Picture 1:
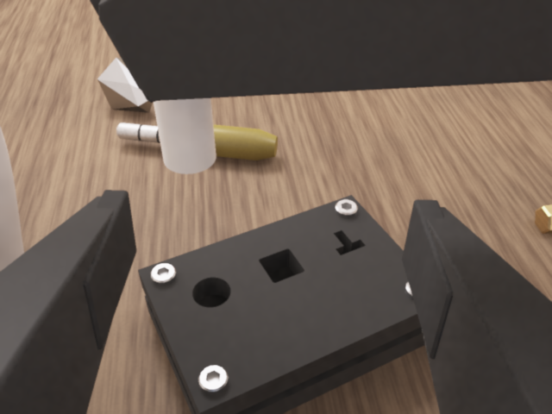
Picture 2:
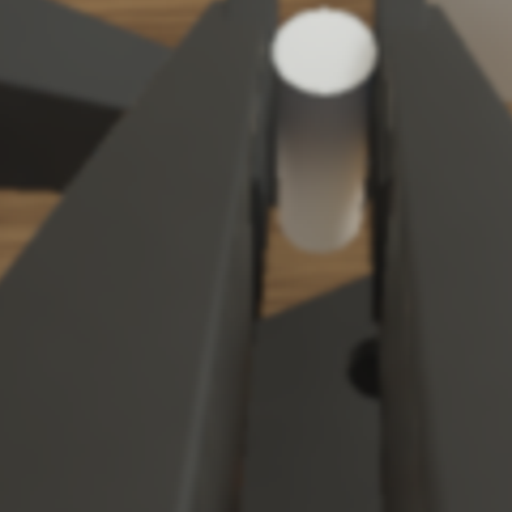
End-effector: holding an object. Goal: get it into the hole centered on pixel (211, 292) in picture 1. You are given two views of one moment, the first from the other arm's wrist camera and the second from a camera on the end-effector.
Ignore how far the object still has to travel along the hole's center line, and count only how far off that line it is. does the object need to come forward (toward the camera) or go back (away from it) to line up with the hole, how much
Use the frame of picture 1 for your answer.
back, 9.6 mm

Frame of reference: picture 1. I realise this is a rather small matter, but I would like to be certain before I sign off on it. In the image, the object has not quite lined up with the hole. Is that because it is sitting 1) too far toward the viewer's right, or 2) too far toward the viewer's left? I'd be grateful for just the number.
2
